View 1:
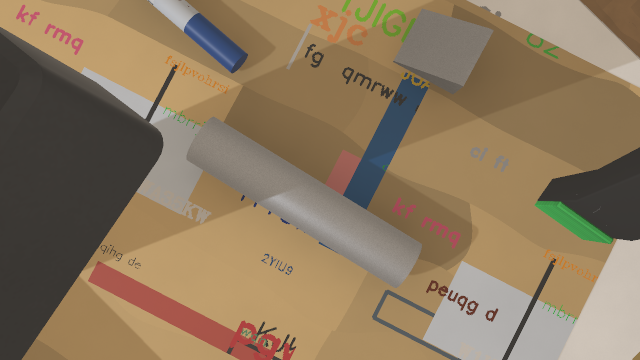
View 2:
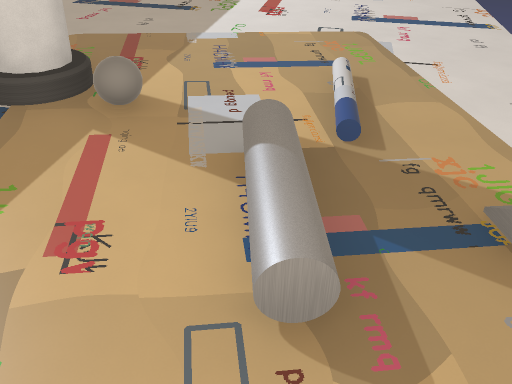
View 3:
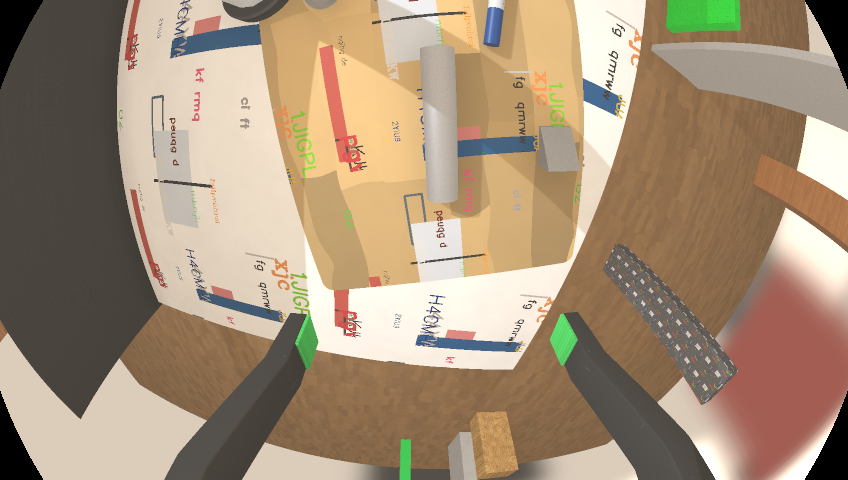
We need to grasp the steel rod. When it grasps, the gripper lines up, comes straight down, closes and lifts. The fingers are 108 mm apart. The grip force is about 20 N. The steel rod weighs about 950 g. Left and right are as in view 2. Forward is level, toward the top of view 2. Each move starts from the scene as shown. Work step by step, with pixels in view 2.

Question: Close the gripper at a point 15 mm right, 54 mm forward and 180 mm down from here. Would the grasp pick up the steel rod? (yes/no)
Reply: Open fingertips: (166, 169) and (400, 176)
Their height above the table: 30 mm
Way in: clear.
The fingers overlap it by 2 mm from their tips.
They meet a corner or a slope.
That's too steep for friction to hold.
Answer: no

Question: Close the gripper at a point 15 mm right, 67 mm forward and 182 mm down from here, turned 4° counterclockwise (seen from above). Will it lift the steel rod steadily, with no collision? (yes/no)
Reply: Open fingertips: (171, 164) and (392, 164)
Their height above the table: 27 mm
Way in: clear.
The fingers overlap it by 5 mm from their tips.
They meet a corner or a slope.
That's too steep for friction to hold.
Answer: no
